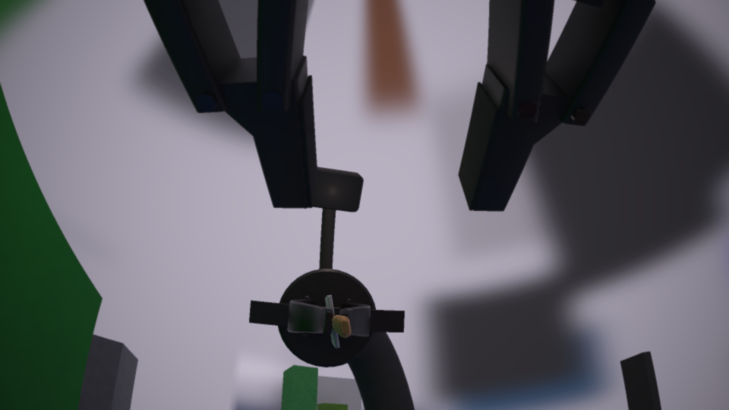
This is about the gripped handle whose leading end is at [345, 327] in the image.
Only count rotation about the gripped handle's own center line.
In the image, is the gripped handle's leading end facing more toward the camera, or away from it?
Toward
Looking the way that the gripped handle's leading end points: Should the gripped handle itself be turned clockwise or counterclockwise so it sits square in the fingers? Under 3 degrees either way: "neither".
Counterclockwise
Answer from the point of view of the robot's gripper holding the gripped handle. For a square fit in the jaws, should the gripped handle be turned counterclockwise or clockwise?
Counterclockwise
